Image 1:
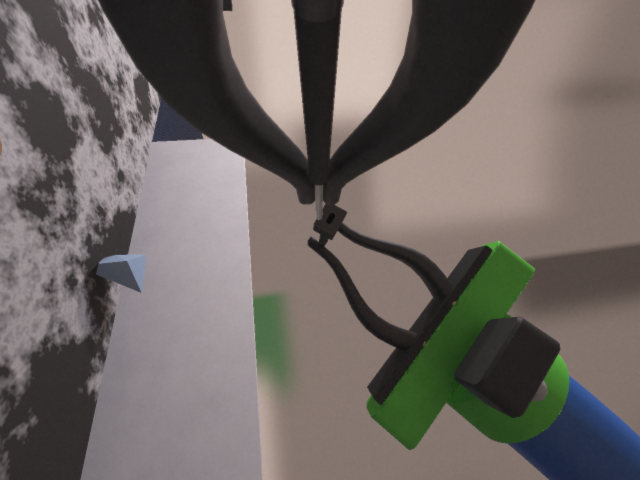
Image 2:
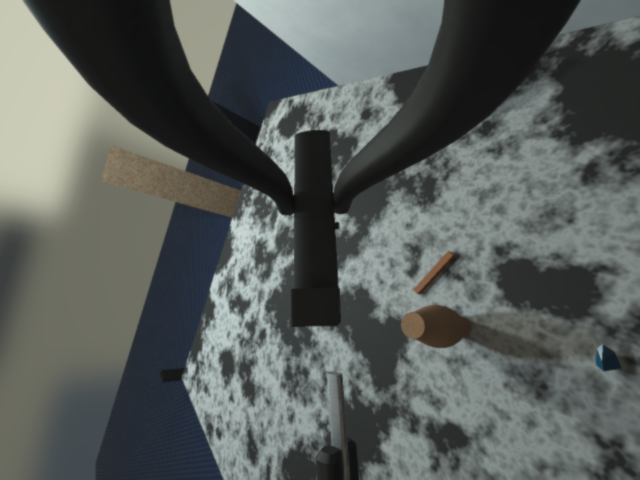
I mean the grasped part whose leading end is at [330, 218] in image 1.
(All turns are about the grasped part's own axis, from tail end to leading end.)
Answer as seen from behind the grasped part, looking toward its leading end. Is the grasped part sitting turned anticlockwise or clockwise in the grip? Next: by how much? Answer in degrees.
Clockwise, 10°
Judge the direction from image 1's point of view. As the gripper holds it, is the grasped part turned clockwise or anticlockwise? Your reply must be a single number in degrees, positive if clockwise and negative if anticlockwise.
-10
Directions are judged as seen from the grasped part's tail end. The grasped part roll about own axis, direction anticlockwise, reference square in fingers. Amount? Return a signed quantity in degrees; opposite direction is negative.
-10
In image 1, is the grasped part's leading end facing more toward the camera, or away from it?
Toward
